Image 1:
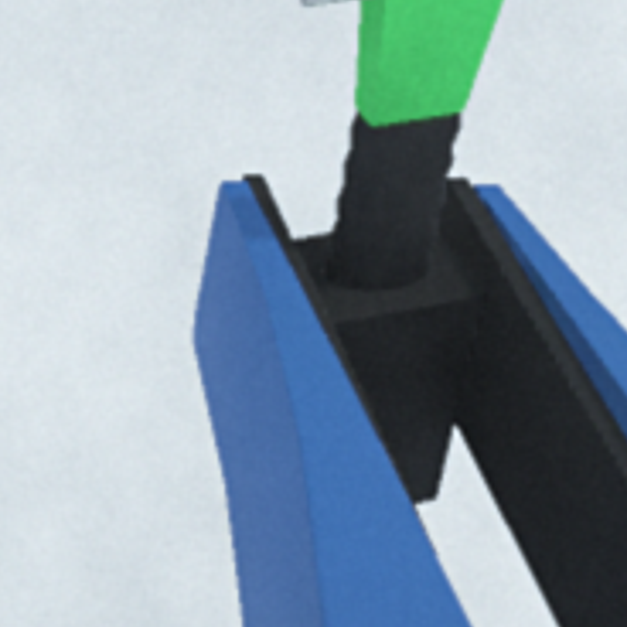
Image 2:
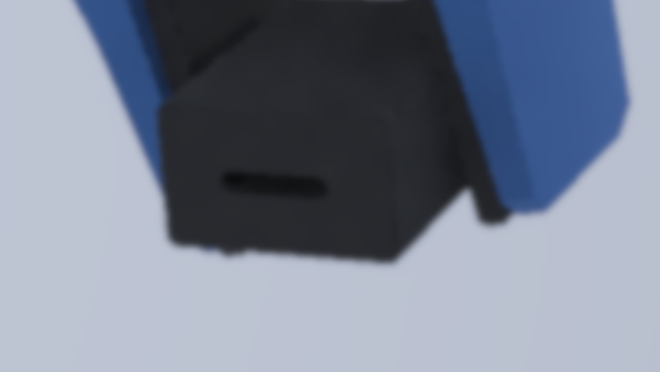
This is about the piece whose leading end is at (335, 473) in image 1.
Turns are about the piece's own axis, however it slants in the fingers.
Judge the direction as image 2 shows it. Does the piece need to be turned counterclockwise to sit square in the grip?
yes
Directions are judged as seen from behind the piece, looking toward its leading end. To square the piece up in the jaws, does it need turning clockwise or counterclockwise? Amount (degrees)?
12° clockwise
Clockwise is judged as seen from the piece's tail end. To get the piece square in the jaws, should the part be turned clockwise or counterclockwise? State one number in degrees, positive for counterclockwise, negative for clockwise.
-12
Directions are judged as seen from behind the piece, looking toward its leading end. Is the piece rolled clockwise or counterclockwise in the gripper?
counterclockwise
